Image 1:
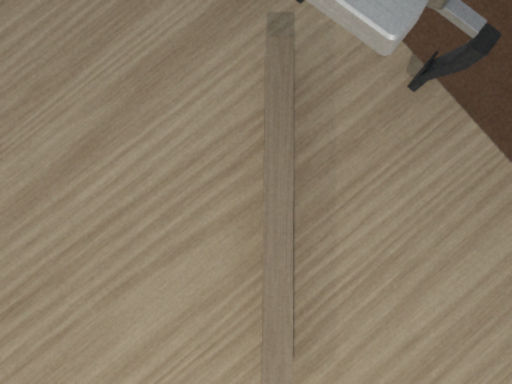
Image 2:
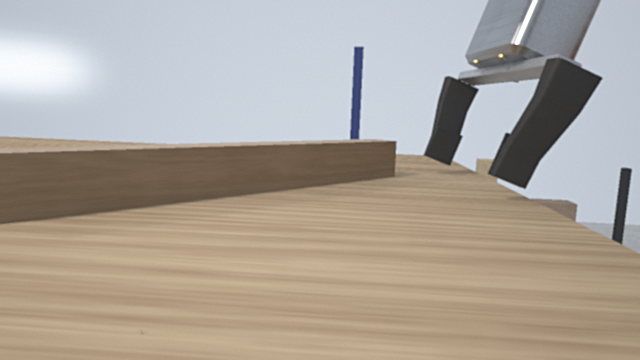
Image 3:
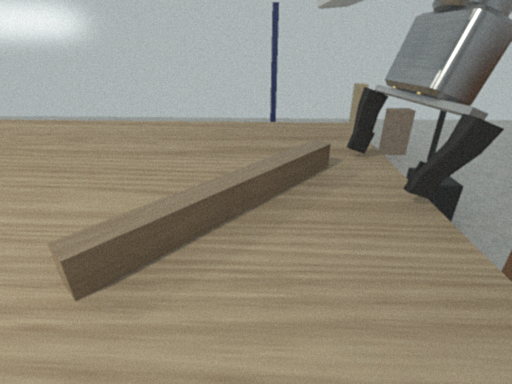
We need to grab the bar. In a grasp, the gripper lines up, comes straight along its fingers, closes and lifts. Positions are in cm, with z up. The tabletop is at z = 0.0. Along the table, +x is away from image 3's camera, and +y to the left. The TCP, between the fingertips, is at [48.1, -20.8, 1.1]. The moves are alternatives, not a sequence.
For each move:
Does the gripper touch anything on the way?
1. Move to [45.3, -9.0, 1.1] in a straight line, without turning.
Yes
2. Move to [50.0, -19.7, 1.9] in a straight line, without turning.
No
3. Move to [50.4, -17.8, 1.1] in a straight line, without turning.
No
